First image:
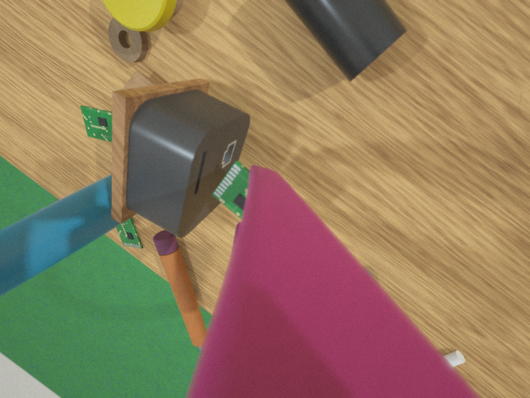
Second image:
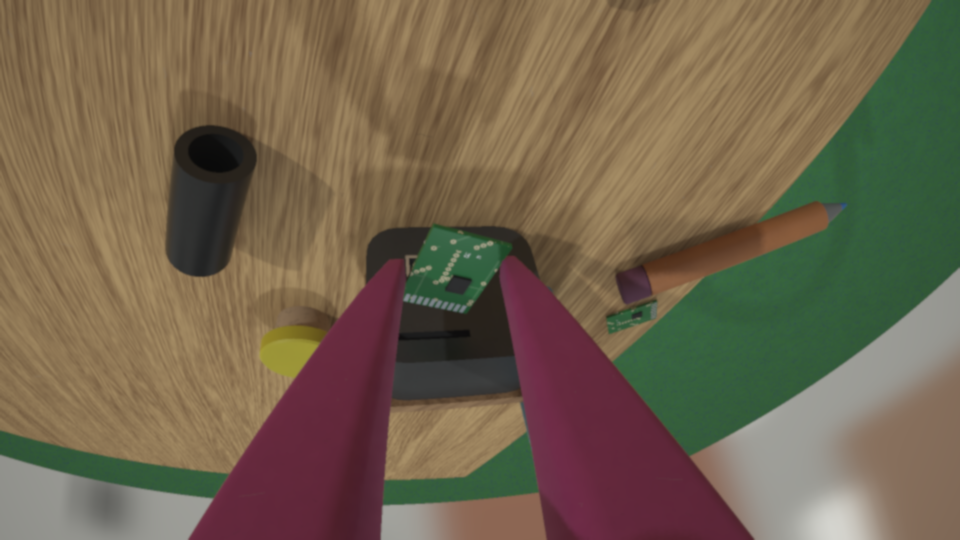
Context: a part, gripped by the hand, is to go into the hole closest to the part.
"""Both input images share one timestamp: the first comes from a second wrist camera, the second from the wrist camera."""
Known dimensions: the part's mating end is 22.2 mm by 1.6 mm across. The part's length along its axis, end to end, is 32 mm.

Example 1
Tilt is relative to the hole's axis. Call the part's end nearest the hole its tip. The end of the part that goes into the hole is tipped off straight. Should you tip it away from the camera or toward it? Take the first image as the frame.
away
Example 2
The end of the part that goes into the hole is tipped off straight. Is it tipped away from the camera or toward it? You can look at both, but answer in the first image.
toward
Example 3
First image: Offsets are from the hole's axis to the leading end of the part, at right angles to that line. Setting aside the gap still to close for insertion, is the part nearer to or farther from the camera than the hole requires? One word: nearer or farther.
farther
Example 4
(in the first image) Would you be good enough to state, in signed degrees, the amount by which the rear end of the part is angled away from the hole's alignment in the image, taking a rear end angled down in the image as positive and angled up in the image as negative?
+13°
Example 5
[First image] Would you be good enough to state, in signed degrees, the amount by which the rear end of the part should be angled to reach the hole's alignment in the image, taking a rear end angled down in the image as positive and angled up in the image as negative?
-13°
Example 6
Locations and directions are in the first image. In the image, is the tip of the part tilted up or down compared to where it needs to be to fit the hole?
up
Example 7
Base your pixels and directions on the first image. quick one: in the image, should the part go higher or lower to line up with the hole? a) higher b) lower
b
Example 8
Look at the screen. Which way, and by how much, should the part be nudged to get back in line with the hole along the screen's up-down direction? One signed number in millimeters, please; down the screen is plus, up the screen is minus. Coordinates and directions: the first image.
+3.4 mm
